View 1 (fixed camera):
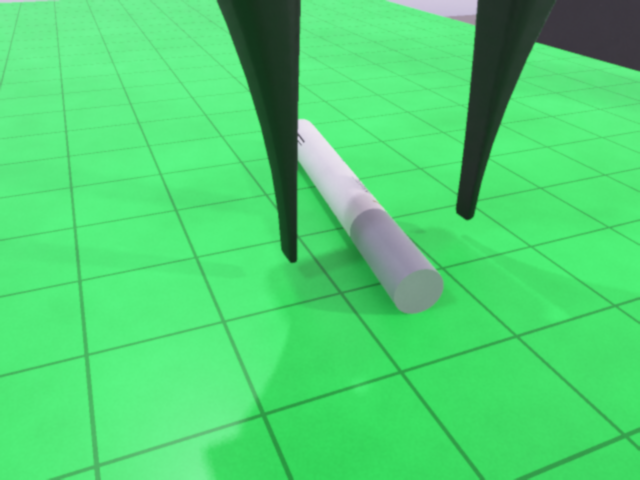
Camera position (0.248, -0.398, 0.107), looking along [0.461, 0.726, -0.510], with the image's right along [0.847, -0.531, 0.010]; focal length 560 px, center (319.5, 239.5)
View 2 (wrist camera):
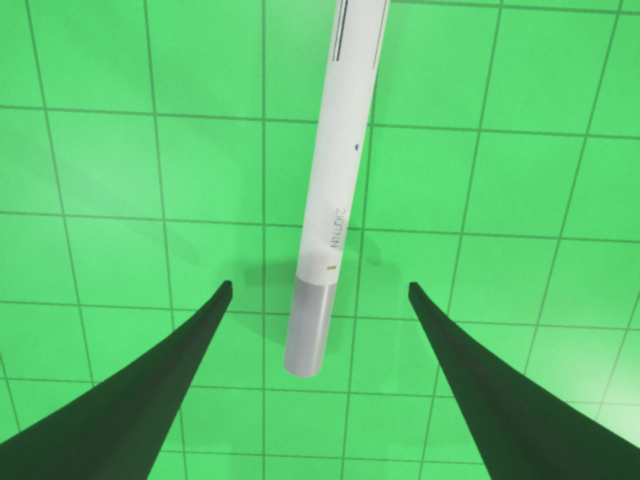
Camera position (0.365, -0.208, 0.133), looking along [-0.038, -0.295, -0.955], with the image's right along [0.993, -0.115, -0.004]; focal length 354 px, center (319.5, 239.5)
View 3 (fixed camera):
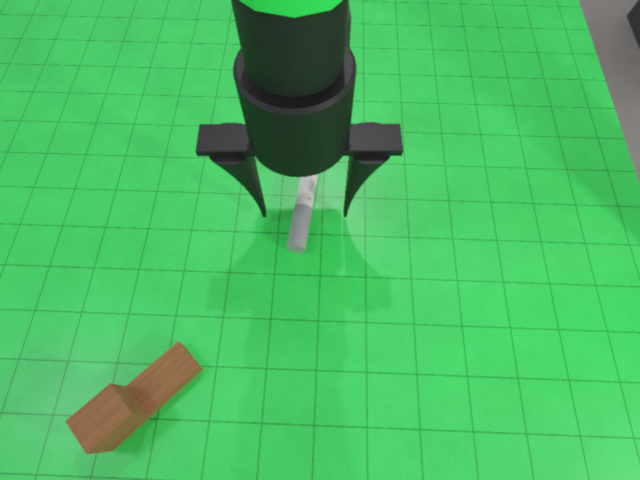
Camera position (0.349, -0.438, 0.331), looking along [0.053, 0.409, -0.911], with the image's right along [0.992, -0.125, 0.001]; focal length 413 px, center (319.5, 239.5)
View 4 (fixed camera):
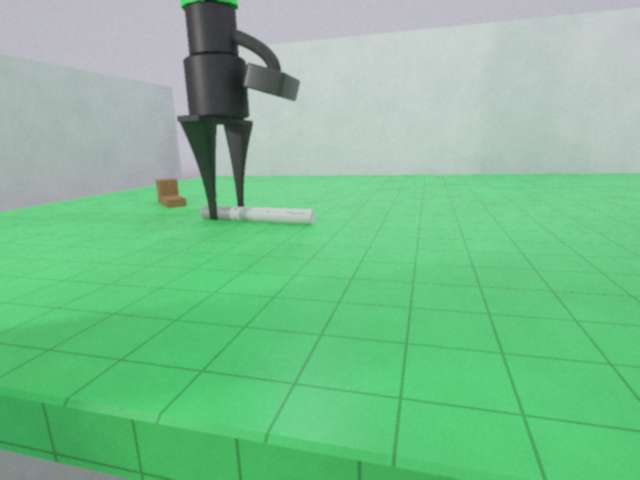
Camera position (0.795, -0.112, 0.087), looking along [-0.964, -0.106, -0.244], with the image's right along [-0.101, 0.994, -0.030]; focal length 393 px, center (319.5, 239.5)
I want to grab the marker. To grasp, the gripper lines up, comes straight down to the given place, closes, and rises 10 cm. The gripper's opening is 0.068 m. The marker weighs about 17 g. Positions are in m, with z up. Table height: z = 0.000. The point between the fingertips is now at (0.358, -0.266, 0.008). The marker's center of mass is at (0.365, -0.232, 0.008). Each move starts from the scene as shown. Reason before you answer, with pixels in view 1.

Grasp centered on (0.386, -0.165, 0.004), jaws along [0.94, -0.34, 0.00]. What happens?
Open fingertips: (238, 147) and (370, 138)
Their height above the table: 0.004 m
Way in: clear.
The fingers overlap it by 0.012 m from their tips.
Width at the pads: 0.015 m
Once gripped, the pads press on it head-on.
Weight: about 17 g
Center of mass: (344, 193), 0.069 m horizontally from the middle of where it's gripped
The pads can hold that.
Answer: It's held firmly, and lifts cleanly.

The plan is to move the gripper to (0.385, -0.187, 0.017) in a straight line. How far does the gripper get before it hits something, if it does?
Path of the gripper's tip: (382, 235) to (326, 130)
Height above the table: 0.008 m to 0.017 m
Nothing is in the way.
Answer: All the way

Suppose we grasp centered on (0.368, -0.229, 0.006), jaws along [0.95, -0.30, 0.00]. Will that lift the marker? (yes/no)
Open fingertips: (265, 202) and (424, 185)
Their height above the table: 0.006 m
Way in: clear.
The fingers overlap it by 0.010 m from their tips.
Width at the pads: 0.015 m
Once gripped, the pads press on it head-on.
Weight: about 17 g
Center of mass: (344, 193), 0.003 m horizontally from the middle of where it's gripped
The pads can hold that.
Answer: yes

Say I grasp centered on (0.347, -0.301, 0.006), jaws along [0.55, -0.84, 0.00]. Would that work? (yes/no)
Open fingertips: (321, 272) and (543, 331)
Their height above the table: 0.006 m
Way in: clear.
The fingers overlap it by 0.010 m from their tips.
They meet a corner or a slope.
That's too steep for friction to hold.
Answer: no

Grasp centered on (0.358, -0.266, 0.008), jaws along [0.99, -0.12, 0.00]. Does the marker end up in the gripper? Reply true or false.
Open fingertips: (293, 256) and (460, 216)
Their height above the table: 0.008 m
Way in: clear.
The fingers overlap it by 0.008 m from their tips.
Width at the pads: 0.016 m
Once gripped, the pads press on it about 5° from head-on.
Weight: about 17 g
Center of mass: (344, 193), 0.035 m horizontally from the middle of where it's gripped
The pads can hold that.
Answer: true

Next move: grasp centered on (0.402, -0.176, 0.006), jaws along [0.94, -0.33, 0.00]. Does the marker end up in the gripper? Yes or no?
Open fingertips: (277, 144) and (406, 134)
Their height above the table: 0.006 m
Way in: clear.
The fingers overlap it by 0.010 m from their tips.
Width at the pads: 0.016 m
Once gripped, the pads press on it head-on.
Weight: about 17 g
Center of mass: (344, 193), 0.065 m horizontally from the middle of where it's gripped
The pads can hold that.
Answer: Yes
